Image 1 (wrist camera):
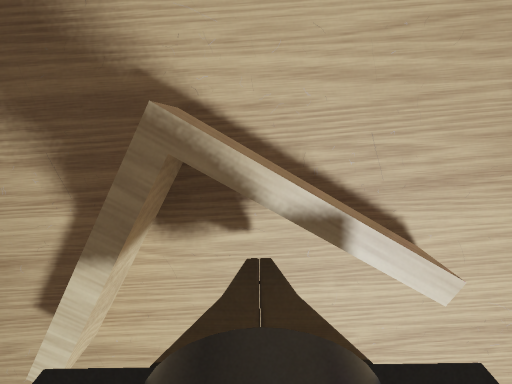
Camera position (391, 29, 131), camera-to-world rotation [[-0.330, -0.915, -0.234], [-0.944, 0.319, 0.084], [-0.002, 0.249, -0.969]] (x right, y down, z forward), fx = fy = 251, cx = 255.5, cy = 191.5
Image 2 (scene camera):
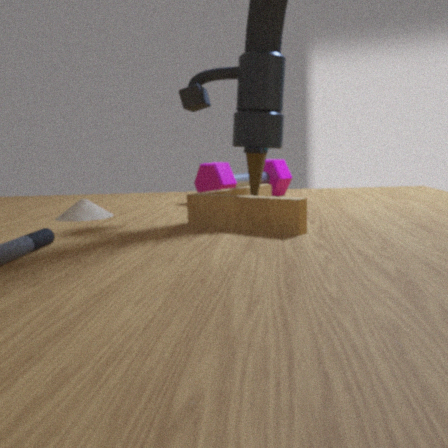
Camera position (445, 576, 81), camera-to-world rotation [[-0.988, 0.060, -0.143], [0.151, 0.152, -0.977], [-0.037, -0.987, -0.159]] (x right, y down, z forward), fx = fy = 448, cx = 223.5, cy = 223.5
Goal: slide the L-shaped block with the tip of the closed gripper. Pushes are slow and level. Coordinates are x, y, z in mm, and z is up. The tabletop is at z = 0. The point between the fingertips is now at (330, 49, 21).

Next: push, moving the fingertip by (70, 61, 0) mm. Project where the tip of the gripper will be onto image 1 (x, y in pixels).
(76, 168)

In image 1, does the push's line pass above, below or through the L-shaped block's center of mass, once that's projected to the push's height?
Through it

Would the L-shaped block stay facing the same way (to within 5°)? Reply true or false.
true

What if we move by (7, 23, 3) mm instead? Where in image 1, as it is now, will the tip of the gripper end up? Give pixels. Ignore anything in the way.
(208, 267)

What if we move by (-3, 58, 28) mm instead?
(124, 347)
